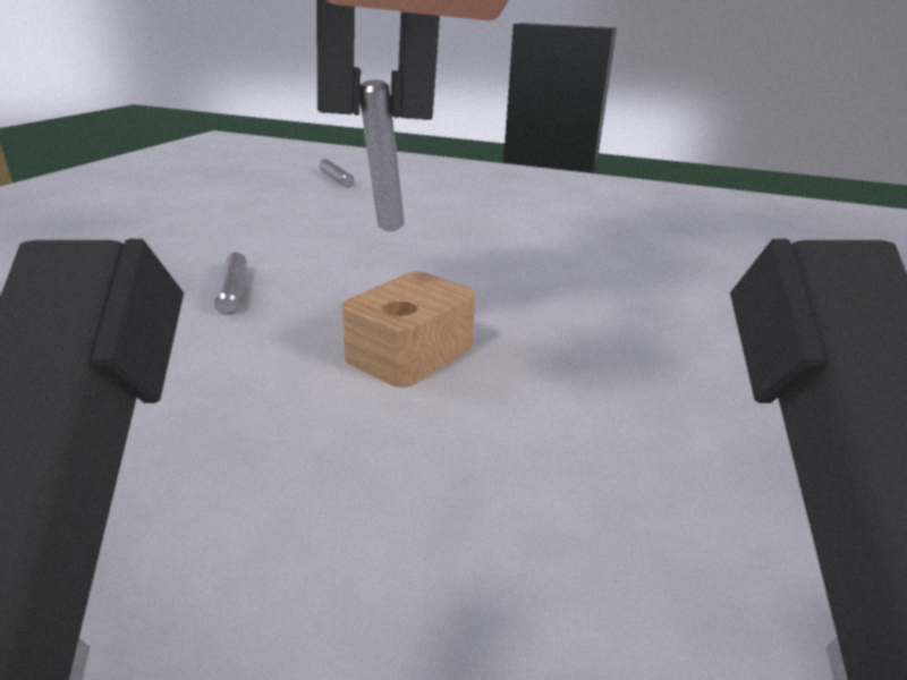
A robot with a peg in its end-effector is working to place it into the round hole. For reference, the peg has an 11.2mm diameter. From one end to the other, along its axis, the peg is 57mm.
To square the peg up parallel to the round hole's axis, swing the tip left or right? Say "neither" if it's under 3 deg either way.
Left
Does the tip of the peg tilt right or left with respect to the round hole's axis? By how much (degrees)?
Right, 6 deg
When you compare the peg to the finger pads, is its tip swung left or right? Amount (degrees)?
Right, 11 deg
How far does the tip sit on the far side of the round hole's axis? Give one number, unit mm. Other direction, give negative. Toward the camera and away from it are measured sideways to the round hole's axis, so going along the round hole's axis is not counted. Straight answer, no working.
17.9
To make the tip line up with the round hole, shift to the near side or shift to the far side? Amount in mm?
Near side, 17.9 mm
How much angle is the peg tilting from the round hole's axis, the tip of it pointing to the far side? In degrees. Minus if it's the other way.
9
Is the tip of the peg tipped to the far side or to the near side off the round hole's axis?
Far side
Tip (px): x=391, y=226
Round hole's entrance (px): x=399, y=307
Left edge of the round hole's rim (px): x=382, y=307
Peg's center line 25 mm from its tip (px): x=384, y=168
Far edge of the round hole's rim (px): x=399, y=299
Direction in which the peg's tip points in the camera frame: [0.06, 0.79, 0.61]
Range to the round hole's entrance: 25.5 cm
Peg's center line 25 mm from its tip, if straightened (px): x=390, y=165
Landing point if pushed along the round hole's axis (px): x=392, y=288
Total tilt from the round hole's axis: 10 deg
